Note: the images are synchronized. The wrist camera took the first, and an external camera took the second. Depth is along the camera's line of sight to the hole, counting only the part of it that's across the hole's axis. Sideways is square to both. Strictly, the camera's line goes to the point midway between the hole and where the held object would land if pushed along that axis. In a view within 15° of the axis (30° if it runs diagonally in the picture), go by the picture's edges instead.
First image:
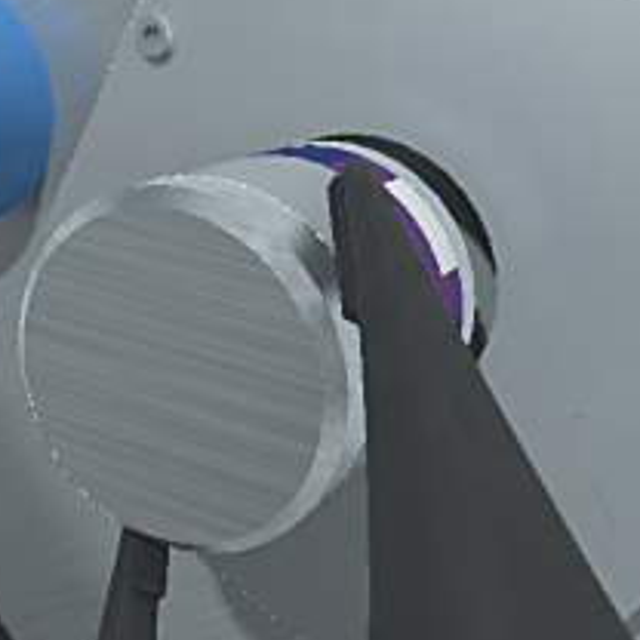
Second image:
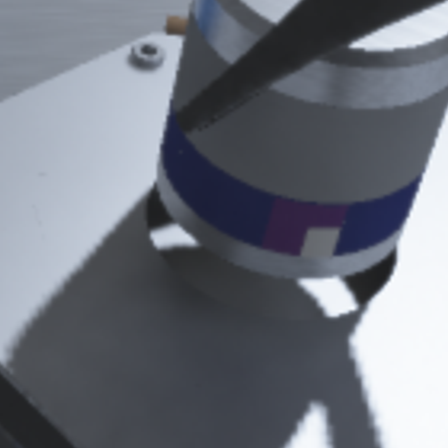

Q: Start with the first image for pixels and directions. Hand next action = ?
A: It's lined up and straight, so push it straight in.
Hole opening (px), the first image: (354, 282)
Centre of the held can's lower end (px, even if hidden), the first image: (335, 289)
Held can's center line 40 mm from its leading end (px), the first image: (196, 363)
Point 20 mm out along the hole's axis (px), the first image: (296, 313)
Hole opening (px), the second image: (271, 226)
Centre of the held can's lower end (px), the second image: (278, 197)
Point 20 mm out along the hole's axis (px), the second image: (296, 139)
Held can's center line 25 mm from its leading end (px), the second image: (310, 83)
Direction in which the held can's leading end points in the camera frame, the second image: [-0.09, 0.75, 0.66]
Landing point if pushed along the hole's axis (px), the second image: (271, 224)
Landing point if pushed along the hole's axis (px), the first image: (352, 280)
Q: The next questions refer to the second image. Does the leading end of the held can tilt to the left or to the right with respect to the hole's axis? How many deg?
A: 0°
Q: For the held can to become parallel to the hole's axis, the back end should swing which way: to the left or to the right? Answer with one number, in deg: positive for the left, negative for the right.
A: 0
